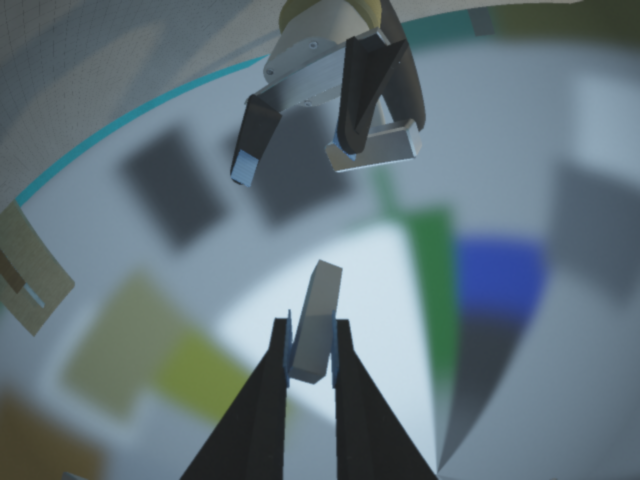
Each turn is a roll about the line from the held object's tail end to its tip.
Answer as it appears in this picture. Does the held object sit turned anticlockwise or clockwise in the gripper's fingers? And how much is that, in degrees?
clockwise, 18°
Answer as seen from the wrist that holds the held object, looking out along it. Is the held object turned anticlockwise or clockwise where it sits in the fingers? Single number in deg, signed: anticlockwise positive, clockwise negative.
-18
